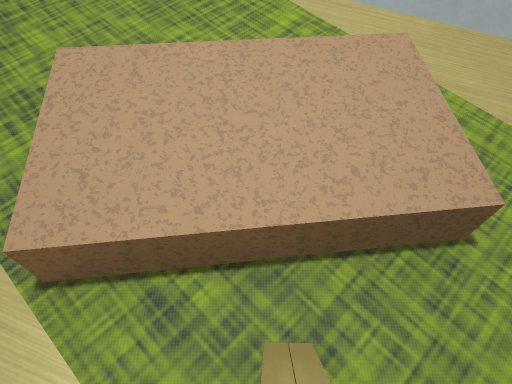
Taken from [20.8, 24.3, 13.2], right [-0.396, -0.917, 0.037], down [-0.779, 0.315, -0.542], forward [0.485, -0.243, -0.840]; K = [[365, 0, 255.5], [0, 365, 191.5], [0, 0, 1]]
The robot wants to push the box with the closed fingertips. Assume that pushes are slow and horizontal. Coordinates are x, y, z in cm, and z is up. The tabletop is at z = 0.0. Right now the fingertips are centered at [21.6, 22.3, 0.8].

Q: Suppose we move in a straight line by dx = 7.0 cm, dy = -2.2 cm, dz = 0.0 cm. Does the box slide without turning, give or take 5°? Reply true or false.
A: true
